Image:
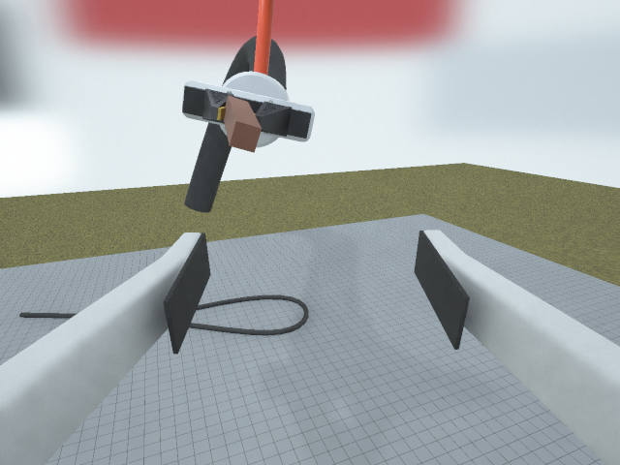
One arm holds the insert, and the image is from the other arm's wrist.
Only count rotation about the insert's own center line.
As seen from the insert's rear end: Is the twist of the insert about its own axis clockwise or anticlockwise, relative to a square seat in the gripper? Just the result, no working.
Anticlockwise
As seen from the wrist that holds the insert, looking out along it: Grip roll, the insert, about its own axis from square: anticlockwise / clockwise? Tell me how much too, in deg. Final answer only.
Anticlockwise, 8°
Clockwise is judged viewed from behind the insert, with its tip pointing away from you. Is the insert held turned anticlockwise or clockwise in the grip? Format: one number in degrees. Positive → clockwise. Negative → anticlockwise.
-8
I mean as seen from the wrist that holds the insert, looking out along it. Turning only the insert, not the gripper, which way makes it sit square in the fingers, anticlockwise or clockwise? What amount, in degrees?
Clockwise, 8°
